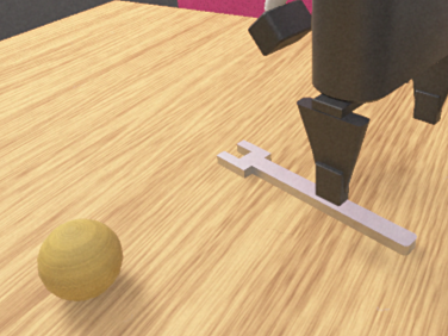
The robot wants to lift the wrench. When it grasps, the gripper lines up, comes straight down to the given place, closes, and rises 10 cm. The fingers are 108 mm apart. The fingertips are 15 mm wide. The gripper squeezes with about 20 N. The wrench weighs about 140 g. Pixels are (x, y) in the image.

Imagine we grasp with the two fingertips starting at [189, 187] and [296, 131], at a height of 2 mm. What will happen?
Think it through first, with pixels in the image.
Way in: clear.
The fingers overlap it by 5 mm from their tips.
Width at the pads: 28 mm
Once gripped, the pads press on it head-on.
Weight: about 140 g
Center of mass: [300, 187], 56 mm horizontally from the middle of where it's gripped
The pads can hold that.
Answer: It's held firmly, and lifts cleanly.
